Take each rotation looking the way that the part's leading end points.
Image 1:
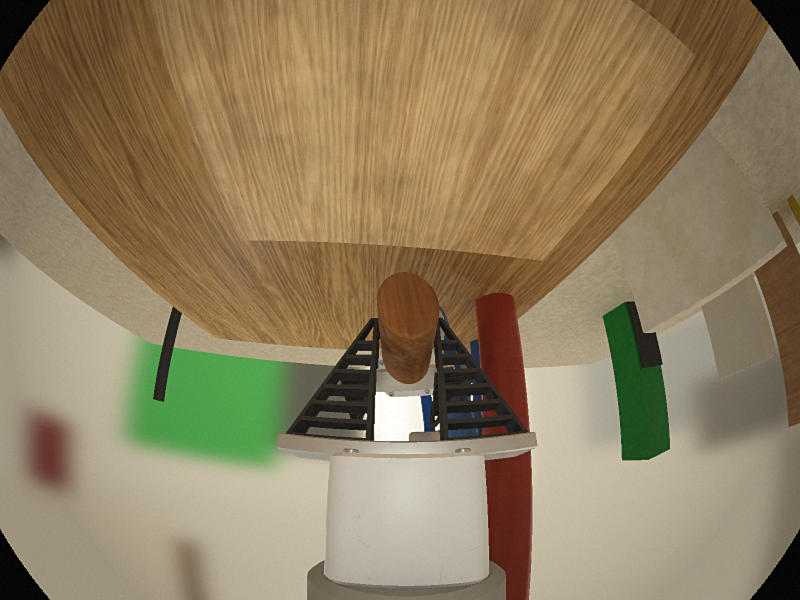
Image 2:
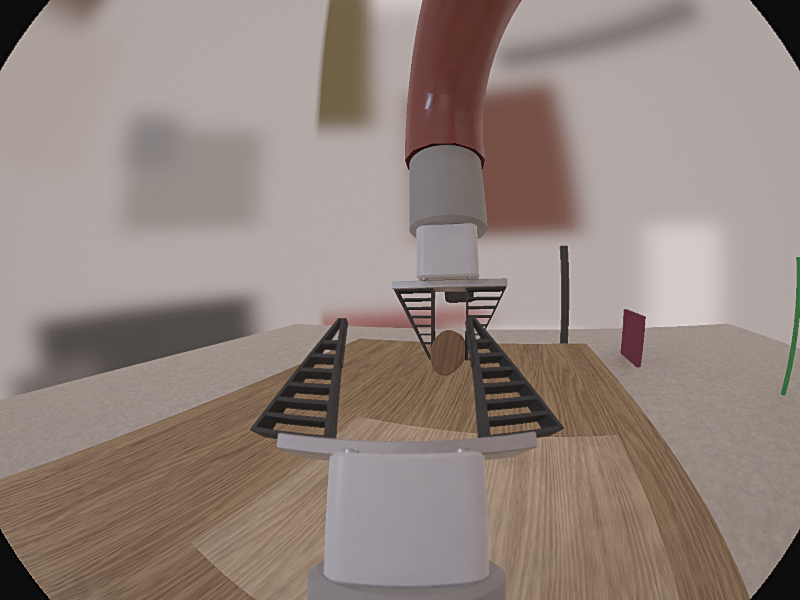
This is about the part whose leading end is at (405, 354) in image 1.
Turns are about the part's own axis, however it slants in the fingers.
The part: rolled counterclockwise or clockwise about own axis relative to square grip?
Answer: counterclockwise
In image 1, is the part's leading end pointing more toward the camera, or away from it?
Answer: away
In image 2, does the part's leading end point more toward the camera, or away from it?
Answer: toward
